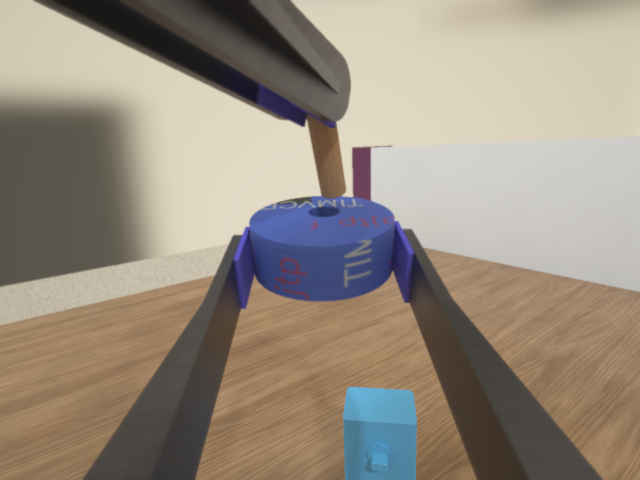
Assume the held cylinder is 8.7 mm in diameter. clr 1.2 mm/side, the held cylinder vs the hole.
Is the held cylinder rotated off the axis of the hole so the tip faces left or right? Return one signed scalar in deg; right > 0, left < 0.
7.6

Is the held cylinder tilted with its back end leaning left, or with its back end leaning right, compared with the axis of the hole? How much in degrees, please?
7.6° left

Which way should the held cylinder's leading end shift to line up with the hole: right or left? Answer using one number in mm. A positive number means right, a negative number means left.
-3.3

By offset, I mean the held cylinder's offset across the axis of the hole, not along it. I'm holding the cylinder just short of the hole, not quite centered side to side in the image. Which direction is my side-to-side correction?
Leftward.

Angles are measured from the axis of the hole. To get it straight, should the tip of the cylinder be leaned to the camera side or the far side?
Lean it 13.6° to the camera side.

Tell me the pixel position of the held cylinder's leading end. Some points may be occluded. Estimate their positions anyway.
(333, 192)

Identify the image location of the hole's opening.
(324, 211)

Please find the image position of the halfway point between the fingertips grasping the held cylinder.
(322, 98)

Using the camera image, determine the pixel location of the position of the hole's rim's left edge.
(308, 212)

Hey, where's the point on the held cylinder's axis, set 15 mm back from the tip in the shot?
(326, 151)

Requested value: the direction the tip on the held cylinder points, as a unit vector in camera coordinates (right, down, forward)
[0.17, 0.79, 0.59]

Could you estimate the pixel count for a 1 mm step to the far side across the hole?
0.9

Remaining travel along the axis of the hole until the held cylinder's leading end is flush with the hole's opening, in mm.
6.4 mm

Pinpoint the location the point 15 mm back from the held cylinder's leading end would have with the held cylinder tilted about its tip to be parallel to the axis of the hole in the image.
(332, 148)

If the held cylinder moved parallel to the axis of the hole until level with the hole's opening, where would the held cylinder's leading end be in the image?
(334, 210)

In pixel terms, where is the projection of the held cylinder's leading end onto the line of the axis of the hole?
(323, 193)

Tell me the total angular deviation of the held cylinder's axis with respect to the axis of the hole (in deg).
15.5
